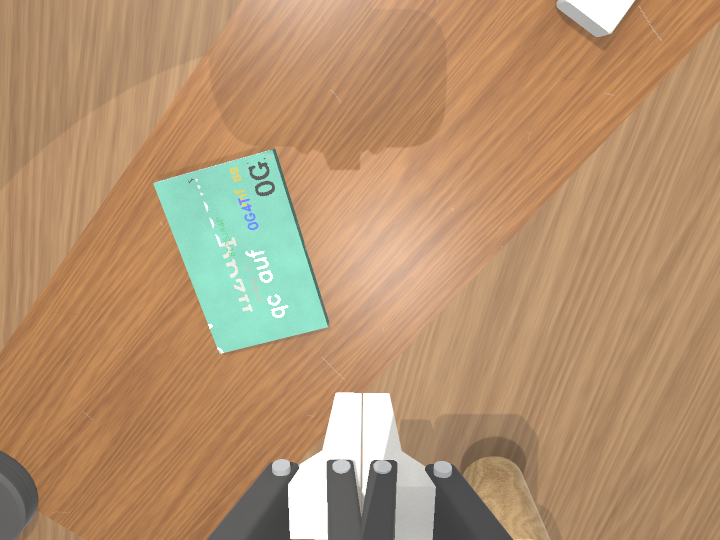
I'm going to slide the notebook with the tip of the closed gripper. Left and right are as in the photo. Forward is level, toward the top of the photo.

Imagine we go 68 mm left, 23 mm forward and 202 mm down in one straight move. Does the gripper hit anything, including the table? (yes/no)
yes
